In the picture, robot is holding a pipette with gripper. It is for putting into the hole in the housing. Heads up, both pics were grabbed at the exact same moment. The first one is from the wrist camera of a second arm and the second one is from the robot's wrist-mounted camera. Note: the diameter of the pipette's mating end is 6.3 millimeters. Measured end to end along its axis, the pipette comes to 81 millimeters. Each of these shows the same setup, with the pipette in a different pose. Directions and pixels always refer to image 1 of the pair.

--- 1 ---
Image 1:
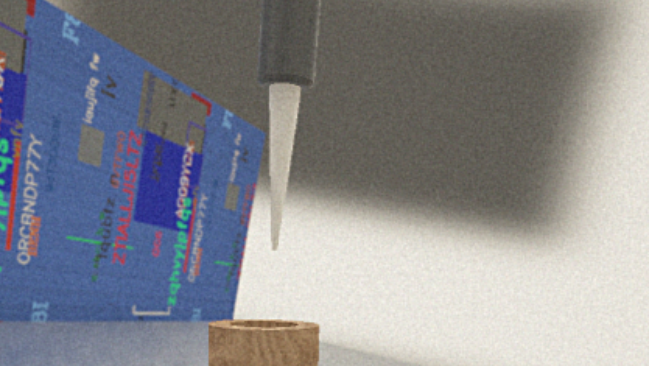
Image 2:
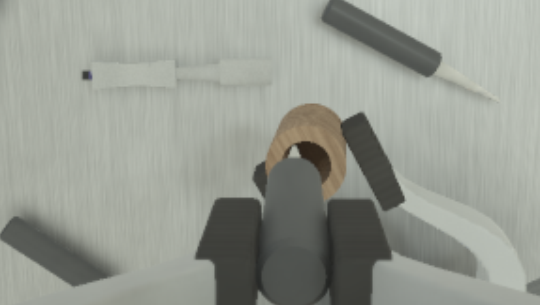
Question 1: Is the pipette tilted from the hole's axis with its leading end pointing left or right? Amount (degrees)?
3° left
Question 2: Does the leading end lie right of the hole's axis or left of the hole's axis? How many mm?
1.9 mm right
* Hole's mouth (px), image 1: [264, 324]

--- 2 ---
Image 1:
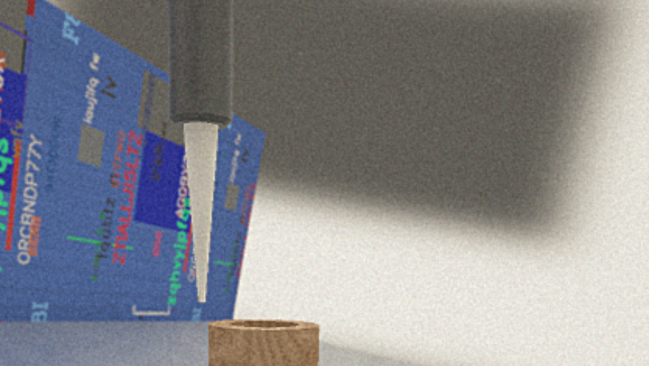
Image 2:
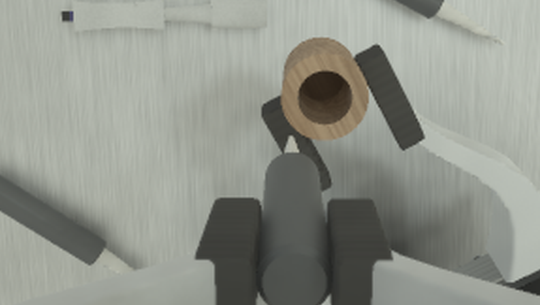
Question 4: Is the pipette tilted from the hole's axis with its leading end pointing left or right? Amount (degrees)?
0°
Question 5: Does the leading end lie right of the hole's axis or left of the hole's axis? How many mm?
12.1 mm left
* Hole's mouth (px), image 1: [264, 324]

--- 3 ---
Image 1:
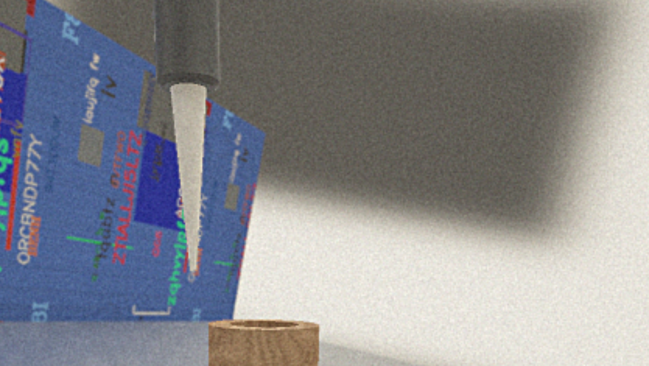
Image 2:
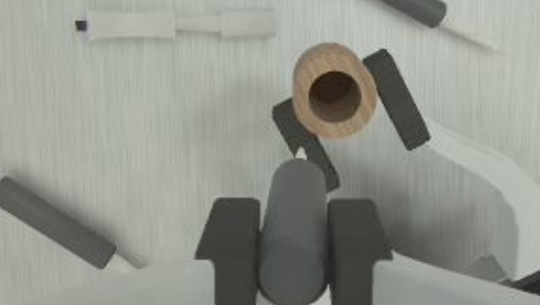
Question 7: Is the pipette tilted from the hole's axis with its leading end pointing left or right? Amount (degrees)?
1° right
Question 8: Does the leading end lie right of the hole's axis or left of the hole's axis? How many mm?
13.5 mm left
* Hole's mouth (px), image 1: [264, 324]
